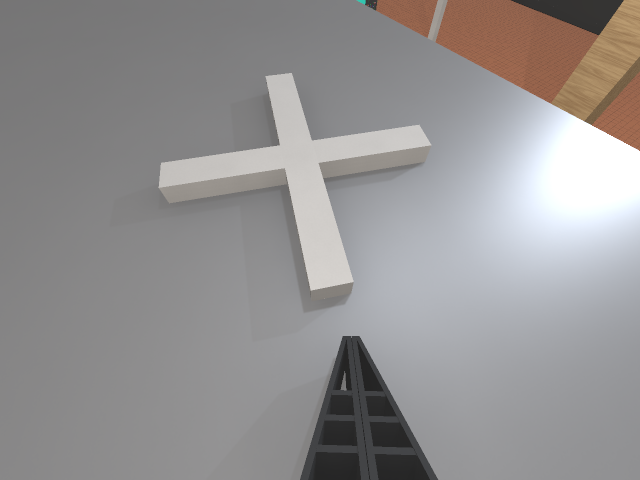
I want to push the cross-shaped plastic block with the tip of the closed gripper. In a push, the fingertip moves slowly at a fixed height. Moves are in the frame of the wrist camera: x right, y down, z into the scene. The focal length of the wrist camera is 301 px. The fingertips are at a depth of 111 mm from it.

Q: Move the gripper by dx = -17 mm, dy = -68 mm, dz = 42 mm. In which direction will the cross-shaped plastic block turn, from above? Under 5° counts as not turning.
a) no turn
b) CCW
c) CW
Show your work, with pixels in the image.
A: The push goes from [350, 351] to [308, 188].
In the image, it goes mostly up.
The center of mass is at [299, 162].
The push's line passes through the center of mass.
Pushing up, through the center of mass, slides it with almost no turn.
Answer: a
